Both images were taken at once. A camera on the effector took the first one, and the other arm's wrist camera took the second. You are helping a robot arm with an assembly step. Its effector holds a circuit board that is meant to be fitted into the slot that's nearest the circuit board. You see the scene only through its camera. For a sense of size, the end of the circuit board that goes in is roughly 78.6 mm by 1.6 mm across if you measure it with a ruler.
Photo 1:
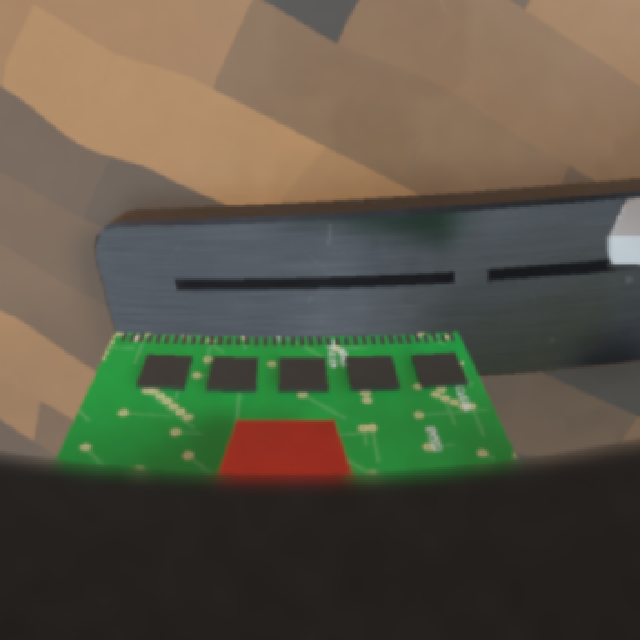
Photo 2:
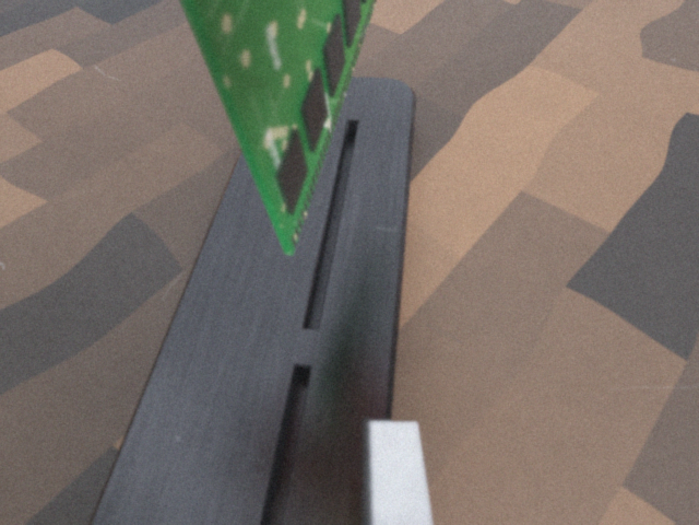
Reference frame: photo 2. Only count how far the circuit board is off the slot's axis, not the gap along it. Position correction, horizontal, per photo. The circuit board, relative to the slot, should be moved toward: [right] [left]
Left

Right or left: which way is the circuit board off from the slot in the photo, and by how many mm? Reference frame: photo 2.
Right, 3 mm

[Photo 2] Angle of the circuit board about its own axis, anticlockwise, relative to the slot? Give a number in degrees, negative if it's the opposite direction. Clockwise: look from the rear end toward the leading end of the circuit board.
-7

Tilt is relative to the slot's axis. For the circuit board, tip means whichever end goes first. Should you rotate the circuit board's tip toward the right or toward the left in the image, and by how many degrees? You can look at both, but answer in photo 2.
Toward the left, 3°

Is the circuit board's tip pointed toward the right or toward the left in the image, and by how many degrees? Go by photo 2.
Toward the right, 3°

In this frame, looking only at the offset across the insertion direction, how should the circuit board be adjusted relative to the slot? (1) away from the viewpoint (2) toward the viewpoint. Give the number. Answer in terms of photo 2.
1

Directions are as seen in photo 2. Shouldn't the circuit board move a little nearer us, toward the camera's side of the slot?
No

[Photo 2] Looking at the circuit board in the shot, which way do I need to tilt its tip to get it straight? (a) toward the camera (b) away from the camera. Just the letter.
a
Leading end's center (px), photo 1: [286, 339]
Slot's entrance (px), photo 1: [307, 284]
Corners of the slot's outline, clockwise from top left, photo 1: [174, 279], [453, 272], [453, 283], [176, 290]
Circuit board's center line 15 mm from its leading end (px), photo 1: [286, 377]
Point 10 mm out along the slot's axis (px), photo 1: [300, 301]
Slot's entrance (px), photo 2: [335, 205]
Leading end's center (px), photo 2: [340, 102]
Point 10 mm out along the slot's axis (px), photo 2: [333, 178]
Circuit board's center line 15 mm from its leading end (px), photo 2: [332, 46]
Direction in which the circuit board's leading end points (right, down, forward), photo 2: [0.08, 0.44, 0.89]
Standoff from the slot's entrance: 35 mm
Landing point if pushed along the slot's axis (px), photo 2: [347, 211]
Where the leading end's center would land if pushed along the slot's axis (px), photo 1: [312, 272]
